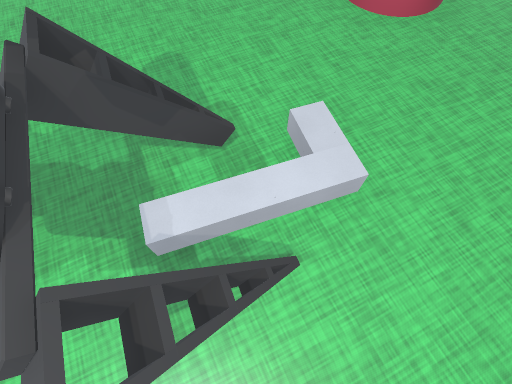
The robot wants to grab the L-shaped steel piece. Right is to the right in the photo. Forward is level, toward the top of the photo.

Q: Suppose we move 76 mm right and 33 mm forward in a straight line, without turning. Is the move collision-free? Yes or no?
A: No
